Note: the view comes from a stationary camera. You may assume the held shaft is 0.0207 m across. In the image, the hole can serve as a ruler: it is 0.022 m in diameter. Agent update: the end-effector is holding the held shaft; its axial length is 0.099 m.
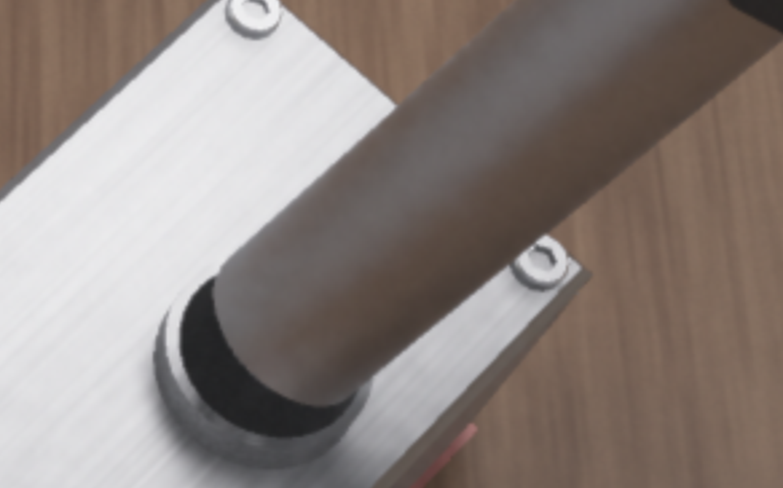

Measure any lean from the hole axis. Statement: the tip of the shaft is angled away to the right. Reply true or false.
false

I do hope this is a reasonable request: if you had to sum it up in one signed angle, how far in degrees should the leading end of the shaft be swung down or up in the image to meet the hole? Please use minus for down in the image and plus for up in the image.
+9°
